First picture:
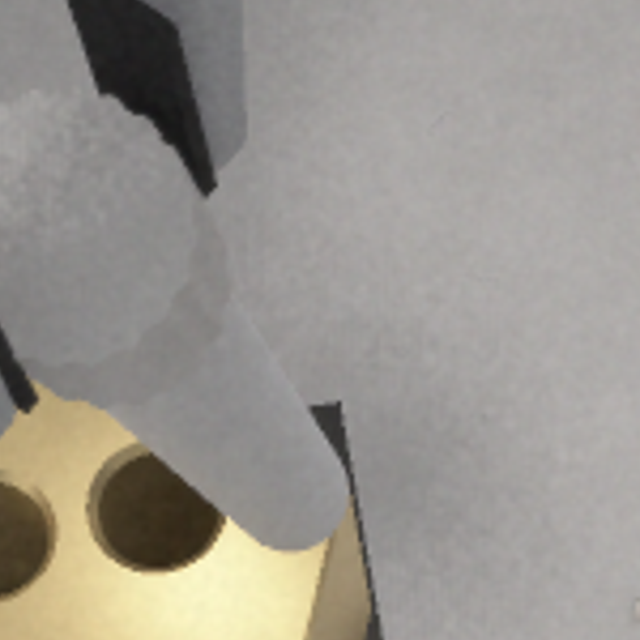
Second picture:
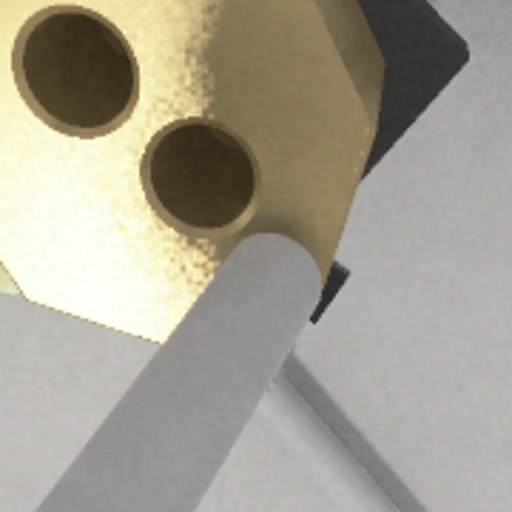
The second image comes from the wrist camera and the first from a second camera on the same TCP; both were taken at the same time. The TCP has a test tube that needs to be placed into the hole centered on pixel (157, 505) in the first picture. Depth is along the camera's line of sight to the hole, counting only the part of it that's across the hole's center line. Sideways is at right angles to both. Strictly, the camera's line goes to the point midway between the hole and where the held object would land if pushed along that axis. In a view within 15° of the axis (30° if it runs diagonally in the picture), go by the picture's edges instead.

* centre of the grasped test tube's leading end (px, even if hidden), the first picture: [290, 493]
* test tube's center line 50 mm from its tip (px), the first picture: [226, 419]
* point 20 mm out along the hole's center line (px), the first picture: [130, 448]
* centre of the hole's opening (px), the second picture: [201, 180]
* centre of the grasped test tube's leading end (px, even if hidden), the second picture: [276, 276]
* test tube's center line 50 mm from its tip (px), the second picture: [174, 429]
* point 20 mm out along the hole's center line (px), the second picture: [181, 217]
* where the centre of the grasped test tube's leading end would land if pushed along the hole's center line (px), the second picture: [279, 269]
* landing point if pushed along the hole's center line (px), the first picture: [293, 503]
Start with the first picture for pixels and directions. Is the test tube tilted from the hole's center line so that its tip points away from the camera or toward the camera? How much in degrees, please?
away, 11°
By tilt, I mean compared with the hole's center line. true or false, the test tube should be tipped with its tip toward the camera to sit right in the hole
true
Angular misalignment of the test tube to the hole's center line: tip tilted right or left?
right
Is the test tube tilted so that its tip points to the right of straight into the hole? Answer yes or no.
yes
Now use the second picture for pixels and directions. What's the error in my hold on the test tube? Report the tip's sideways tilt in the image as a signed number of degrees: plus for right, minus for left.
8°
